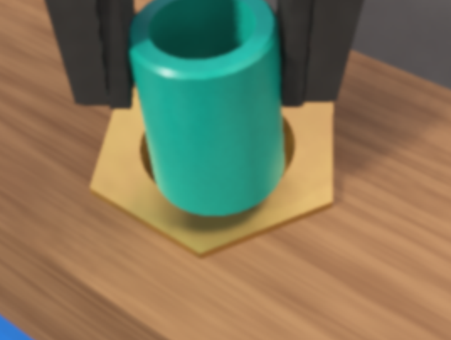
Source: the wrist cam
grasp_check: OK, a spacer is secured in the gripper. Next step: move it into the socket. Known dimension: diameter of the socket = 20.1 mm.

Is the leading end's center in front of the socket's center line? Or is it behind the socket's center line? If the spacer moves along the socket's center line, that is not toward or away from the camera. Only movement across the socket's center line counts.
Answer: in front

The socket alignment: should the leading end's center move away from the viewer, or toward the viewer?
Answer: away
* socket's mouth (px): (217, 143)
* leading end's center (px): (219, 163)
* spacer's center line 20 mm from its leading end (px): (202, 33)
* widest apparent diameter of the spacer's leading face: 130 px
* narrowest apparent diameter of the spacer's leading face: 97 px
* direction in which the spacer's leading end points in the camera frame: [0.06, 0.76, 0.65]

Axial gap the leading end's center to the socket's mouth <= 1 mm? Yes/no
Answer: no
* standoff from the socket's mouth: 3.5 mm
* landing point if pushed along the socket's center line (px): (220, 182)
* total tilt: 3°
